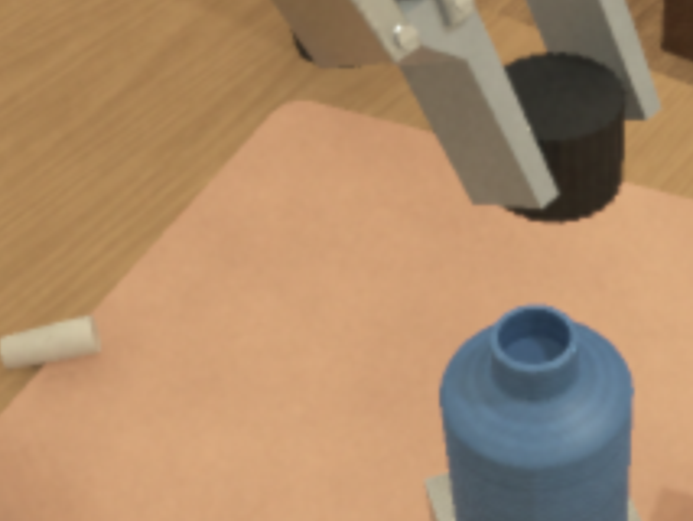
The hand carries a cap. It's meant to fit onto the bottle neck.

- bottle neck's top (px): (534,336)
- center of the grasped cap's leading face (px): (555,177)
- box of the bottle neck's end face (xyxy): [491, 304, 577, 369]
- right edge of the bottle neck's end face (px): (577,334)
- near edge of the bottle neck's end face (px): (534,369)
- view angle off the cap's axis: 48°
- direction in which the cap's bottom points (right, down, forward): [0.02, 0.71, 0.70]
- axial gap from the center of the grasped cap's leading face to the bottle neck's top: 67.0 mm
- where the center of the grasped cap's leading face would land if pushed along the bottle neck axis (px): (559,365)
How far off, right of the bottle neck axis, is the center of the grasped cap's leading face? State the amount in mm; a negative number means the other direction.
6.5
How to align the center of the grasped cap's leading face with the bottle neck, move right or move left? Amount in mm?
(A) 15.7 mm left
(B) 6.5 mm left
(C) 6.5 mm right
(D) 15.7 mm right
B
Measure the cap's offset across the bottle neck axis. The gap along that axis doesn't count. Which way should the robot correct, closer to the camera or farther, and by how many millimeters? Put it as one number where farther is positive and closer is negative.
+10.7 mm
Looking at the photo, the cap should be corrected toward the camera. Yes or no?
No
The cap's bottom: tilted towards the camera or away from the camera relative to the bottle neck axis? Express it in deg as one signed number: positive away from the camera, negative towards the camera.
0
